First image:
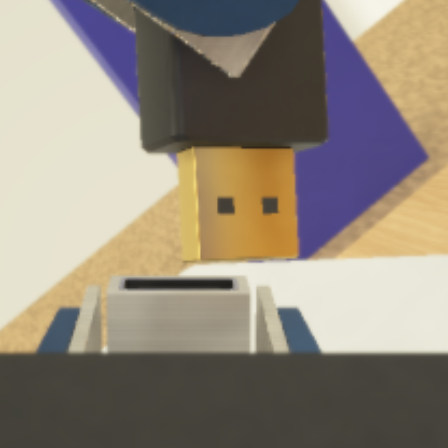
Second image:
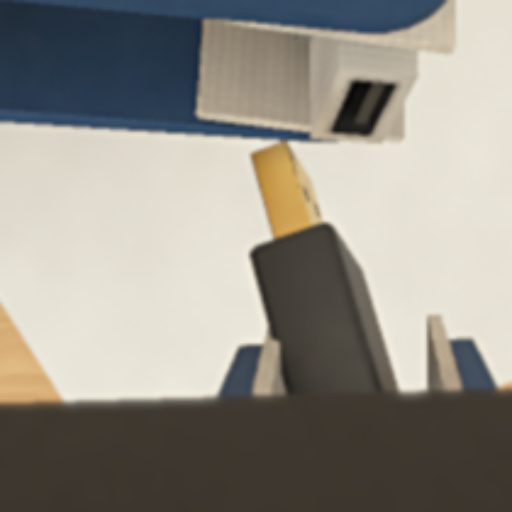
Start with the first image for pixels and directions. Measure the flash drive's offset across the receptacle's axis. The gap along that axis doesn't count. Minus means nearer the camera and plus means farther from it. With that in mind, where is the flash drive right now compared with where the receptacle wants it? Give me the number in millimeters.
-8.0 mm
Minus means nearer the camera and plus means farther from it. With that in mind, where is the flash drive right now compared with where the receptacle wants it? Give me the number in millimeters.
-8.0 mm
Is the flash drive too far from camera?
No
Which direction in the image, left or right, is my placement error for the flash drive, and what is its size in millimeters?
Right, 6.9 mm
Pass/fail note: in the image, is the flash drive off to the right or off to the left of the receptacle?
Off to the right
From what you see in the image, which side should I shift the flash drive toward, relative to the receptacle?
The left
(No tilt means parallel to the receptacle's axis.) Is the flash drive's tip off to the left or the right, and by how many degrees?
The right, 3°
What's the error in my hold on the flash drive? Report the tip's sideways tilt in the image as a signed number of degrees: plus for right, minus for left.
3°
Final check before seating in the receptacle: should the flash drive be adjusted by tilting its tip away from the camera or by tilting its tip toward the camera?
It should be adjusted by tilting its tip 14° away from the camera.
